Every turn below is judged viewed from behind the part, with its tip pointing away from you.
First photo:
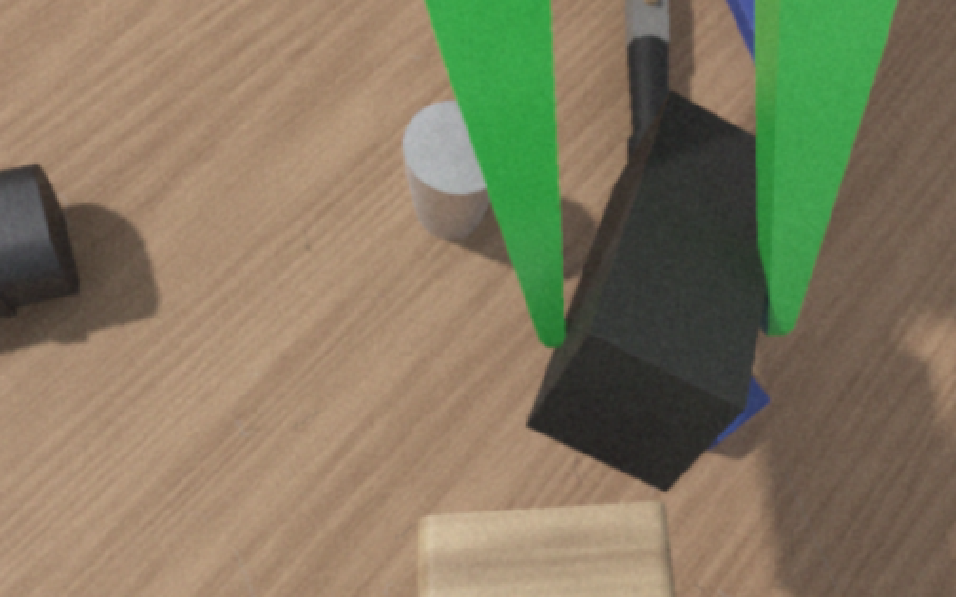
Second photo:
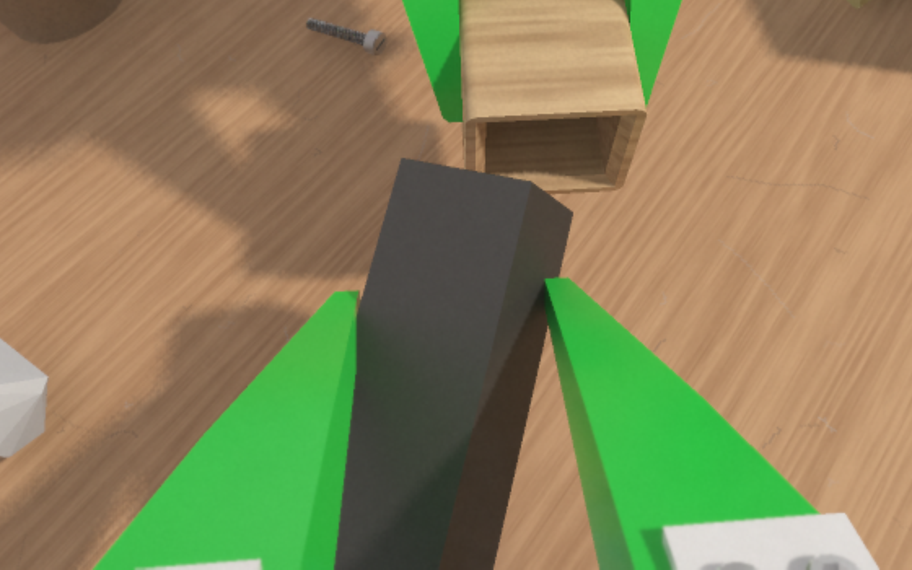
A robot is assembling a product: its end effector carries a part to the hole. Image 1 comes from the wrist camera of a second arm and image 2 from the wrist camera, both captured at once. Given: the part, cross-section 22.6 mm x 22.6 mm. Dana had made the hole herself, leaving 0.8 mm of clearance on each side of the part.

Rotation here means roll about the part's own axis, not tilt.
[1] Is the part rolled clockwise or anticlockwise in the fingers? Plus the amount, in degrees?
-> 24° anticlockwise
